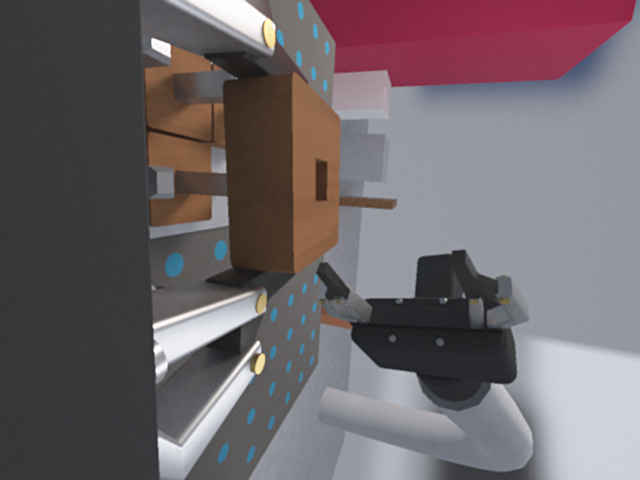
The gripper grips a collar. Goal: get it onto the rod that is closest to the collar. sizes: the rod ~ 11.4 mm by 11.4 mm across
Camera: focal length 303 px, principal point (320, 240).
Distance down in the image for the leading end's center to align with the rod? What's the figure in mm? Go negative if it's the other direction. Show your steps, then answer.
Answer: Leading end at (268, 180), rod at (165, 182)
Gap along the axis ≈ 42.9 mm
Pushed straight on, it lands at (158, 175)
Its miss has a component of 7.4 px up in the image
Scale that way ≈ 2.86 px/mm
Offset = 7.4 / 2.86 = 2.6 mm
Final answer: 2.6
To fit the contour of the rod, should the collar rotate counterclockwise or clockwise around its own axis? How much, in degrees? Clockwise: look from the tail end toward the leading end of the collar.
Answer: Clockwise, 1°
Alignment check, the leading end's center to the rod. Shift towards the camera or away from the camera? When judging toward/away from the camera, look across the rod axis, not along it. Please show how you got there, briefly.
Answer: Leading end at (268, 180), rod at (165, 182)
Gap along the axis ≈ 42.9 mm
Pushed straight on, it lands at (158, 175)
Its miss has a component of 6.5 px towards the camera
Scale that way ≈ 2.28 px/mm
Offset = 6.5 / 2.28 = 2.9 mm
Final answer: Away
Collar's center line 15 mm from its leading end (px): (314, 180)
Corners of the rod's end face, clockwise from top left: (156, 171), (173, 172), (173, 193), (157, 193)
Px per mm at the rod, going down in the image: 2.8
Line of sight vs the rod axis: 45°
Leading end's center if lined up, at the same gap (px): (272, 189)
